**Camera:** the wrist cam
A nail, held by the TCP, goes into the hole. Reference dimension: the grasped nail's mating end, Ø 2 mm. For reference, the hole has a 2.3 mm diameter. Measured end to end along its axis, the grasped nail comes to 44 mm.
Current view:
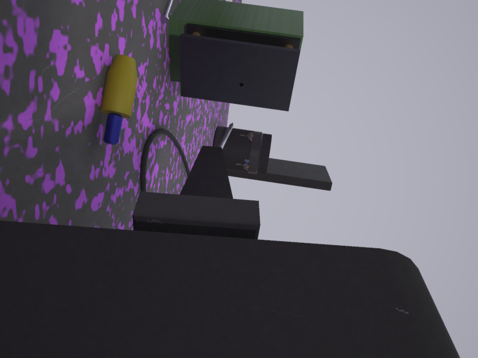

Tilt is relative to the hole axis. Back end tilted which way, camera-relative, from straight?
Toward the camera.

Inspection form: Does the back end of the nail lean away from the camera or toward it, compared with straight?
The back end leans 5° toward the camera.

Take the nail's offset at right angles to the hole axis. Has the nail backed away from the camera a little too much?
Yes

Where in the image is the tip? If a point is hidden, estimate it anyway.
(232, 122)

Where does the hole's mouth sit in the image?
(241, 84)

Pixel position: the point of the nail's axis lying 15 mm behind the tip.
(225, 137)

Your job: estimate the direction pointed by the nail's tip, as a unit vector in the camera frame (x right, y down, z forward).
[0.21, -0.56, 0.80]

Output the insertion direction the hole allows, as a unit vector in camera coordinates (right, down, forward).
[0.12, -0.65, 0.75]

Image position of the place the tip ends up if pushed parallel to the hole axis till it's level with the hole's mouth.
(241, 87)
